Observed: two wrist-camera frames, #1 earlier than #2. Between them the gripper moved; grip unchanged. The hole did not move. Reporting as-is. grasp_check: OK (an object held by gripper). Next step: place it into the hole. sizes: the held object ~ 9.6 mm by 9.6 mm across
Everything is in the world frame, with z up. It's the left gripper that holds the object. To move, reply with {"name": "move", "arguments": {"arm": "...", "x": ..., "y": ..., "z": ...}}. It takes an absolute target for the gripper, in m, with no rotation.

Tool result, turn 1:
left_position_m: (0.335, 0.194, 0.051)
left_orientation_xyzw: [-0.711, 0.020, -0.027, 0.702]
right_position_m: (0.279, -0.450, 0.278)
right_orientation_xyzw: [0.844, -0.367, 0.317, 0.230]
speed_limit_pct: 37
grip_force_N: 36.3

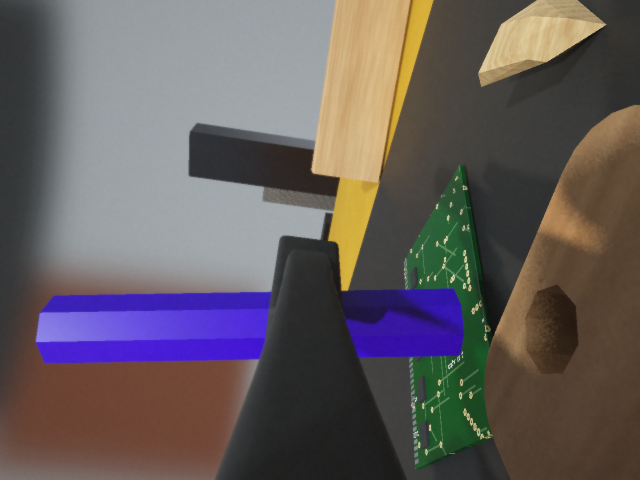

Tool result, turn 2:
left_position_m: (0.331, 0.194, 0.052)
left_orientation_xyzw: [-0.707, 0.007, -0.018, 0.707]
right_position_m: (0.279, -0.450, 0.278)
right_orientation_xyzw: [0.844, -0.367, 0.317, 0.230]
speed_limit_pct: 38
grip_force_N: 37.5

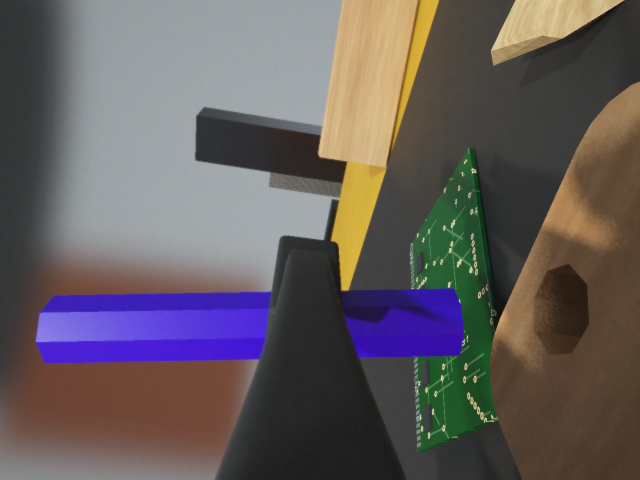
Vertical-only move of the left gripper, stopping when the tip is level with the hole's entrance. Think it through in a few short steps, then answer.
Now at (0.331, 0.194, 0.052)
Move by (0.000, 0.000, -0.008)
x: 0.331 + 0.000 = 0.331
y: 0.194 + 0.000 = 0.194
z: 0.052 - 0.008 = 0.044
Answer: {"name": "move", "arguments": {"arm": "left", "x": 0.331, "y": 0.194, "z": 0.044}}
